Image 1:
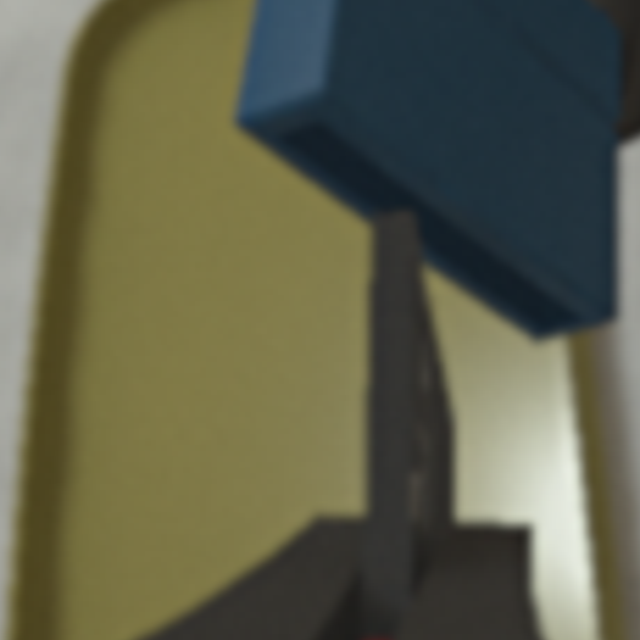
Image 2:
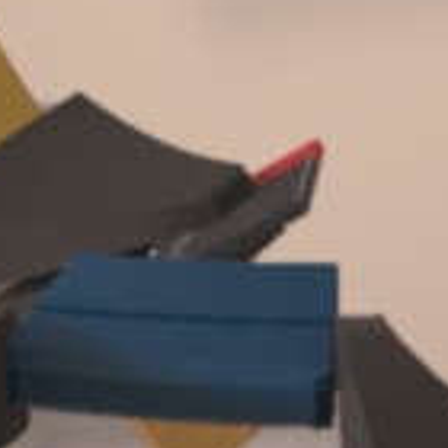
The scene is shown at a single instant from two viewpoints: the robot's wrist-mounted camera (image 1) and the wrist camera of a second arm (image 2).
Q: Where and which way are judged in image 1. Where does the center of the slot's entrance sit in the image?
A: (441,237)

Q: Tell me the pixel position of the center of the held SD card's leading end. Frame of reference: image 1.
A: (417,324)

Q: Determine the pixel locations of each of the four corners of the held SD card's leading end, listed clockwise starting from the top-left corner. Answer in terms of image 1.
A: (370,211), (413,210), (455,413), (420,414)

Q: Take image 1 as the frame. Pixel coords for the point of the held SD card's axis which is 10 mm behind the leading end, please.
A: (416,492)

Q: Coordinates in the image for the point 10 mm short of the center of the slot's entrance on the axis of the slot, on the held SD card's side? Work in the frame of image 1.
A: (430,397)

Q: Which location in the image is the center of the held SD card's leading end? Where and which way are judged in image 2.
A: (211,257)

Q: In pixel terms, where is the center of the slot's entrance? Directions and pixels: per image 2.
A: (204,286)

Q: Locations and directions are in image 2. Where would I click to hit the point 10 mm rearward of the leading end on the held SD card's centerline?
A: (226,230)

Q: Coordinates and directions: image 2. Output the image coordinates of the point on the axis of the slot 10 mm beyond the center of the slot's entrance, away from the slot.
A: (217,251)

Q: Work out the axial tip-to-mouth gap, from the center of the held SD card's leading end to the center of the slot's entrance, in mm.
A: 5.2

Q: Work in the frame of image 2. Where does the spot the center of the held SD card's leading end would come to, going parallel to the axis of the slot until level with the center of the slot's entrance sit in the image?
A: (204,275)

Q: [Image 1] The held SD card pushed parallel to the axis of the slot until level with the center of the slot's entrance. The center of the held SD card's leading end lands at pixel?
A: (423,243)

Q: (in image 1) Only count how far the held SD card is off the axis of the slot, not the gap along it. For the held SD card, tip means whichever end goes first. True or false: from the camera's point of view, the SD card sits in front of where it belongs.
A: False

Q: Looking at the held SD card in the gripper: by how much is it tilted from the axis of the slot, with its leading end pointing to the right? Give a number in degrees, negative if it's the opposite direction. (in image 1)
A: -3.3

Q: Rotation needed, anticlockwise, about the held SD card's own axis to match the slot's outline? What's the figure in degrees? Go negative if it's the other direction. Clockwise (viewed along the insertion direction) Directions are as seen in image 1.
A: +31.6

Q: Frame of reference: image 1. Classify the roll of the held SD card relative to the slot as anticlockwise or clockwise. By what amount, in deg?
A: 31.6 degrees clockwise
